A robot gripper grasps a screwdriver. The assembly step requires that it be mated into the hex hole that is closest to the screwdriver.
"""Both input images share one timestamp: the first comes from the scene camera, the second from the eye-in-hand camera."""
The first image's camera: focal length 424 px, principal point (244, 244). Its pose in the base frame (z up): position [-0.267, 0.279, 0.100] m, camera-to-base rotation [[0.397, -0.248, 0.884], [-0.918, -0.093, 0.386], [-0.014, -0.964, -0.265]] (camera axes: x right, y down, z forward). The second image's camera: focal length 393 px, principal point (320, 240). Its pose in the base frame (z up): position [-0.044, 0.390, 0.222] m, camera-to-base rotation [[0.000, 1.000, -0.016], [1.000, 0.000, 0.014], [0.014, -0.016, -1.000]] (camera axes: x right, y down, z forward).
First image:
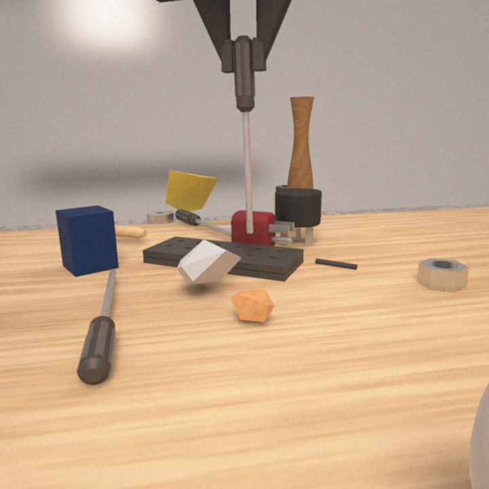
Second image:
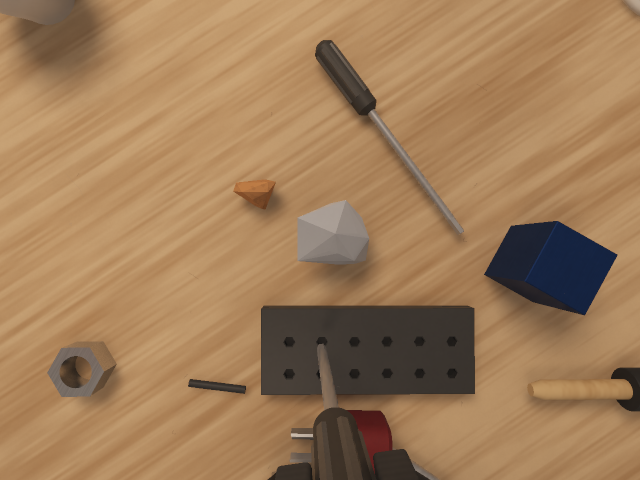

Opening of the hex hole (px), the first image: (250, 254)
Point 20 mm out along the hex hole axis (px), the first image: (249, 228)
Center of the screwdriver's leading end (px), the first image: (249, 233)
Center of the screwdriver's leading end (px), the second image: (321, 347)
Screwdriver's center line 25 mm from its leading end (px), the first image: (248, 198)
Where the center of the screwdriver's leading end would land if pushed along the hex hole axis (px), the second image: (320, 339)
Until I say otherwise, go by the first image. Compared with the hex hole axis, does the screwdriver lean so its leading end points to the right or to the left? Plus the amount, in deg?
1.3° right
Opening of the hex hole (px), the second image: (322, 342)
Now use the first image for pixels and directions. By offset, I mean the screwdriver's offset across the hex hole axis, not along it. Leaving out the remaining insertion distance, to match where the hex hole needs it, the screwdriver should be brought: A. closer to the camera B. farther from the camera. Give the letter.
B
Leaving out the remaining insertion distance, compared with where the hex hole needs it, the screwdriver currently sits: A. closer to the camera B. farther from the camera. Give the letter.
A
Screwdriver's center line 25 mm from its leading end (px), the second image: (323, 362)
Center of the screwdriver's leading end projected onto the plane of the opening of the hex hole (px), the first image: (250, 255)
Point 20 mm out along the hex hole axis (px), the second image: (322, 352)
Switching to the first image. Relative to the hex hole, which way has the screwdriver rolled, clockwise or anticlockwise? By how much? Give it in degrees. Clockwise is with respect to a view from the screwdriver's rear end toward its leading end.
7.4° anticlockwise
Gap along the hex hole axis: 16.6 mm
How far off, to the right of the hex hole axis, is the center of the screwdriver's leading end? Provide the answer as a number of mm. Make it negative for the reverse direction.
0.1
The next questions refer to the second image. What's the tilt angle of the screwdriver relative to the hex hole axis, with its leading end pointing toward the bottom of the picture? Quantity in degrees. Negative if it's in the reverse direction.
-0.1
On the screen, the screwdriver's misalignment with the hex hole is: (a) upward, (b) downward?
(a) upward
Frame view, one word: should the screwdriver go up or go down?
down
